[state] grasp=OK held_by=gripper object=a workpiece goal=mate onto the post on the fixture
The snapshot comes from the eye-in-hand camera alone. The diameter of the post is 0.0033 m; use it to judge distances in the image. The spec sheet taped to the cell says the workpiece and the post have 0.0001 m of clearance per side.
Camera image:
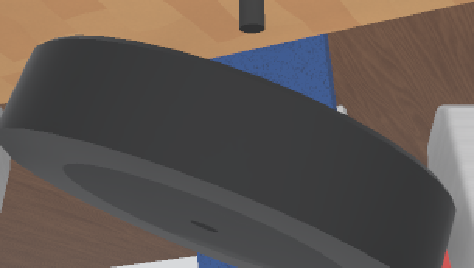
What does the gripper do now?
Tilt the workpiece's rear end 20° right, pivoting on its leading end. Shift the workpiece 2.2 mm right and 1.7 mm closer to the camera. Then push it straight on.
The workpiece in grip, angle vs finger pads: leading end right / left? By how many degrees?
20° right
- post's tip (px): [252, 28]
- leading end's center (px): [236, 138]
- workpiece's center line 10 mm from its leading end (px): [208, 214]
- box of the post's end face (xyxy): [239, 24, 264, 33]
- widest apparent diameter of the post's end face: 25 px
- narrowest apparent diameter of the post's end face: 9 px
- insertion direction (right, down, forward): [0.00, -0.91, 0.42]
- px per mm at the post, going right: 7.7
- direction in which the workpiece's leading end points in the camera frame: [0.35, -0.85, 0.40]
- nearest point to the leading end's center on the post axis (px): [254, 134]
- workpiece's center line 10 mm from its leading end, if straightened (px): [237, 220]
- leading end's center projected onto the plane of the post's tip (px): [235, 33]
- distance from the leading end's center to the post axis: 2.8 mm
